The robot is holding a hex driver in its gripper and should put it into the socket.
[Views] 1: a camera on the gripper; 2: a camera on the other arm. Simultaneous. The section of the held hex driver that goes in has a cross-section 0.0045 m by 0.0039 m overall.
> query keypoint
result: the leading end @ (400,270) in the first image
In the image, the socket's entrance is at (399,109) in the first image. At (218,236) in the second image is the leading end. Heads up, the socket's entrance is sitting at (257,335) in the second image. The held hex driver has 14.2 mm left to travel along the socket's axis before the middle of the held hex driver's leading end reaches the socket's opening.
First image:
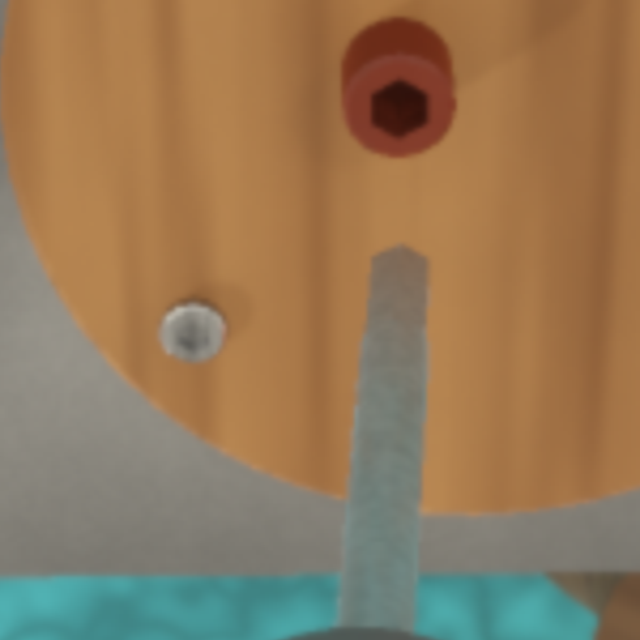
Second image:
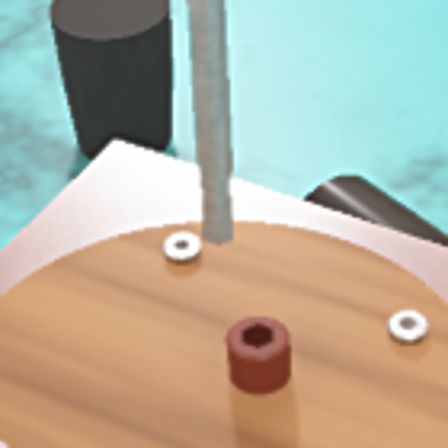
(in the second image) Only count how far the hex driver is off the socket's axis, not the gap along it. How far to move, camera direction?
2.9 mm toward the camera.

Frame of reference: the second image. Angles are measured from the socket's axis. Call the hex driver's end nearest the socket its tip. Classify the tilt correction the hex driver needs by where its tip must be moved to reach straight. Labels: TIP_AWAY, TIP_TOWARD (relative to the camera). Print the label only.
TIP_AWAY

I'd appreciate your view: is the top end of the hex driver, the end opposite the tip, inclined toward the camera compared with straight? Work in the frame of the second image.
No
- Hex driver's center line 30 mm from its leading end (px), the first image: (382,528)
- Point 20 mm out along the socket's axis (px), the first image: (407,248)
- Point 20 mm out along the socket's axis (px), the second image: (249,212)
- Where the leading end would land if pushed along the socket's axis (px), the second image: (225,322)
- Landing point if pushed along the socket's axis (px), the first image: (394,171)

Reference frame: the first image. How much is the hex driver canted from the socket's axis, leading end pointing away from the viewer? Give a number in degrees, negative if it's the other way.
-1

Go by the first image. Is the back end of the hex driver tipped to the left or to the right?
left

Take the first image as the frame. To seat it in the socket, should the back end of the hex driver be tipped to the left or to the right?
right
